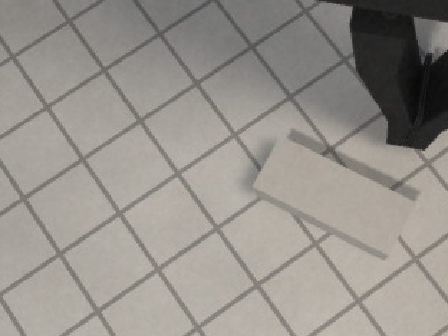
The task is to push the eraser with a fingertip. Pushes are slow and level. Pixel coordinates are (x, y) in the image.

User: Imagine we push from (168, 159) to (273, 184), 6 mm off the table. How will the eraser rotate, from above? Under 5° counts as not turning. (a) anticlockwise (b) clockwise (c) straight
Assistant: c
